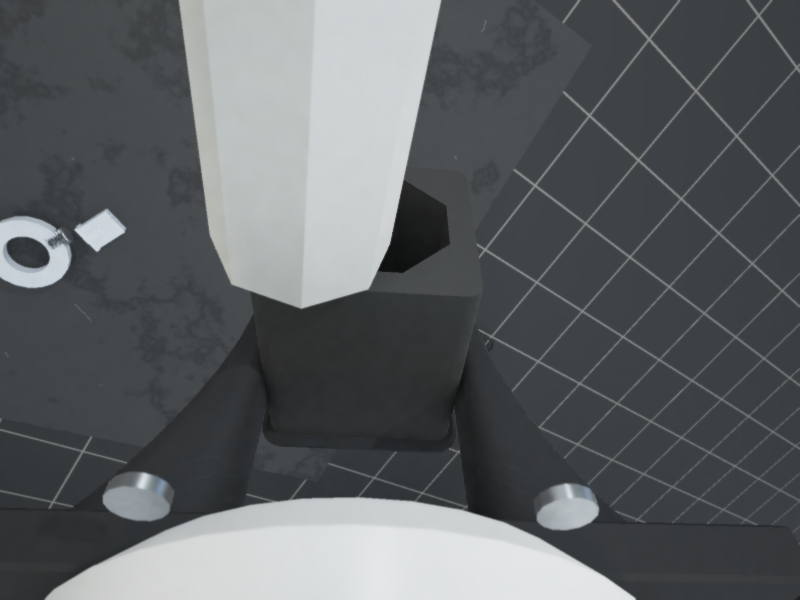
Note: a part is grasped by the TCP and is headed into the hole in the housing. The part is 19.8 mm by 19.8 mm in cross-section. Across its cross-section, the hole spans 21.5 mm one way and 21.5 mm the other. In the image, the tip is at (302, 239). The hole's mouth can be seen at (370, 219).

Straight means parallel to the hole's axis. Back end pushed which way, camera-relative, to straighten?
Away from the camera.

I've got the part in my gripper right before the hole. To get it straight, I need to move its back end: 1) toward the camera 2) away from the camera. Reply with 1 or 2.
2

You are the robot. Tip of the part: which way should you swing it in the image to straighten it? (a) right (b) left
a

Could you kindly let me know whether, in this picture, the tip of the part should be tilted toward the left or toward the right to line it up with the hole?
The tip should be tilted toward the right.

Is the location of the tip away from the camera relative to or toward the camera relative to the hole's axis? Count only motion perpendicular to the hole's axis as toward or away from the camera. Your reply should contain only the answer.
Toward

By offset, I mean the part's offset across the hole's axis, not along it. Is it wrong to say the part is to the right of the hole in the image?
Yes

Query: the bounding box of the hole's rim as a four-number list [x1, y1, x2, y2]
[289, 175, 449, 272]

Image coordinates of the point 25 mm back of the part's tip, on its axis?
(311, 31)

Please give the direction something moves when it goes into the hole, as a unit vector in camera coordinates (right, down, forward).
[-0.07, 0.71, 0.70]

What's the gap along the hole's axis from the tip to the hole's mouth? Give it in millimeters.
3.2 mm

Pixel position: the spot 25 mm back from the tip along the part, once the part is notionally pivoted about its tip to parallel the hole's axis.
(288, 18)

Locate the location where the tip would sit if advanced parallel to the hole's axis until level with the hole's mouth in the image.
(303, 259)
